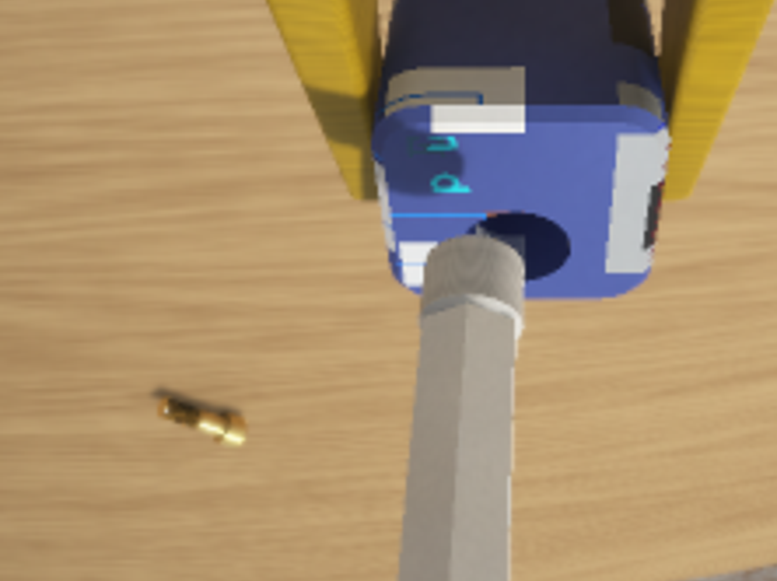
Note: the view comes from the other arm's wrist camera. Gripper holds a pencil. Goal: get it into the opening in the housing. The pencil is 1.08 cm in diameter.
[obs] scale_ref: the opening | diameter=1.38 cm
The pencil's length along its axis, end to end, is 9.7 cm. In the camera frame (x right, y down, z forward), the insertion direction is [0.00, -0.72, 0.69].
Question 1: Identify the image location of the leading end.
(474, 260)
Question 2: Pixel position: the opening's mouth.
(516, 248)
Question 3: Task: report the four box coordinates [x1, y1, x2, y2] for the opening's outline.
[461, 212, 570, 281]
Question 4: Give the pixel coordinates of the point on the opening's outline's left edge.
(461, 247)
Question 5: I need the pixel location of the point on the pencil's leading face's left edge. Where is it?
(434, 258)
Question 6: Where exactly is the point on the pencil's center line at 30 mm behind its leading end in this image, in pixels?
(458, 515)
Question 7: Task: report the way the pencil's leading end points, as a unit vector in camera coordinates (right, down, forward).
[0.02, -0.72, 0.70]
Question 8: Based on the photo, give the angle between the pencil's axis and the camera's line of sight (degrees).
51 deg
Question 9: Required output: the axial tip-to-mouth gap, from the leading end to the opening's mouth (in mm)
11.7 mm
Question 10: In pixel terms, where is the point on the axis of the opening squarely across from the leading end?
(515, 325)
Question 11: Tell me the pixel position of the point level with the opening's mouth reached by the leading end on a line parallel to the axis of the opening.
(477, 181)
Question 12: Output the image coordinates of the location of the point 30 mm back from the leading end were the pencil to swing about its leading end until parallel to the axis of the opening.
(466, 515)
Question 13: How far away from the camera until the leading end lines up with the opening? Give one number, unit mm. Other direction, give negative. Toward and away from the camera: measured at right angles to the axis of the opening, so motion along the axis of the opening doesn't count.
+12.1
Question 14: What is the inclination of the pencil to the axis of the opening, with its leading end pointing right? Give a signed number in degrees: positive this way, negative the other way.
+1
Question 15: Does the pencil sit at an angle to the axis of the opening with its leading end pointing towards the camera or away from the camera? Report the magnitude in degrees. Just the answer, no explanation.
0 deg
